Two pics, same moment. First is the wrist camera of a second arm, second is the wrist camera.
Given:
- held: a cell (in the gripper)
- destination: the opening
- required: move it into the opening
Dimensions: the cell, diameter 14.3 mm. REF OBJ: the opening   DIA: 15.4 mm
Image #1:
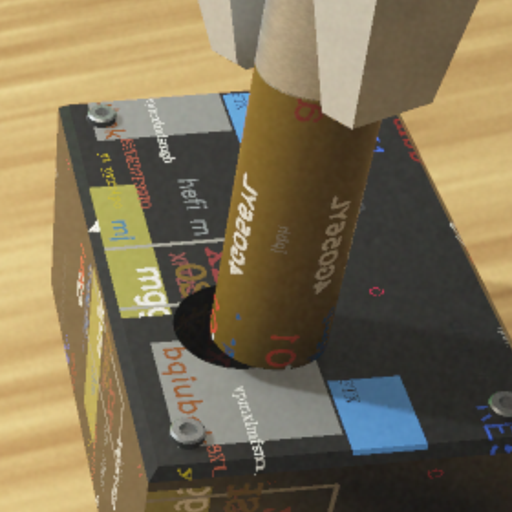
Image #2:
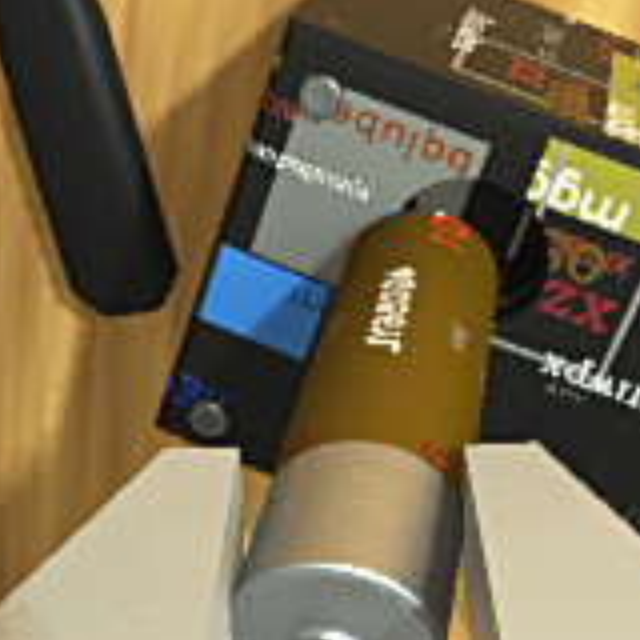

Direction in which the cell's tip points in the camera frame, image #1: [0.00, 0.72, 0.69]
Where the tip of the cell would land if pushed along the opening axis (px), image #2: (423, 269)
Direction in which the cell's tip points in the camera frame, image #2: [0.17, -0.28, 0.94]
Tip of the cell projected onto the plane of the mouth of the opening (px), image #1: (266, 341)
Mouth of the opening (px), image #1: (234, 325)
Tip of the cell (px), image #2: (421, 275)
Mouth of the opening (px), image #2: (468, 254)
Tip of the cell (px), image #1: (268, 334)

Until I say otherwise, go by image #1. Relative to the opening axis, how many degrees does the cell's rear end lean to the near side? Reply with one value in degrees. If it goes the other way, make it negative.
-5

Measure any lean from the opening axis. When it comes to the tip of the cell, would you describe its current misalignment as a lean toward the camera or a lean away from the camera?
Toward
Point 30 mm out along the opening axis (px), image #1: (268, 127)
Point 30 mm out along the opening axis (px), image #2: (411, 419)
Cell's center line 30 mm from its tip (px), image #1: (311, 121)

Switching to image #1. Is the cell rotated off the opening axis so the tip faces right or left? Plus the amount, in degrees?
Left, 1 degree

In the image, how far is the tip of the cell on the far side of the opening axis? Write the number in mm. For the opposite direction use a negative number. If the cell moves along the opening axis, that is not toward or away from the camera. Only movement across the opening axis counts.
-2.0

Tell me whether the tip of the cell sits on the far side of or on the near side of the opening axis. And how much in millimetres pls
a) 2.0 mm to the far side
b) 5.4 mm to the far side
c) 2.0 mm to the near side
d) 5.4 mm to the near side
c
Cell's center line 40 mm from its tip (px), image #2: (356, 551)
